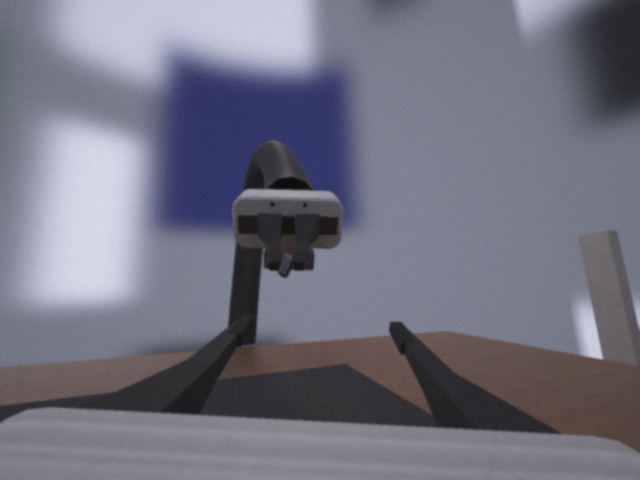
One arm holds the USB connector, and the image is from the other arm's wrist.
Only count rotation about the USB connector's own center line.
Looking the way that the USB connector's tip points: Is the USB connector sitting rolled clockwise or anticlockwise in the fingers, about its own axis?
anticlockwise
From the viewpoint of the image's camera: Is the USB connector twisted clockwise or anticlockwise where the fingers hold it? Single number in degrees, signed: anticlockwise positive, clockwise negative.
-23
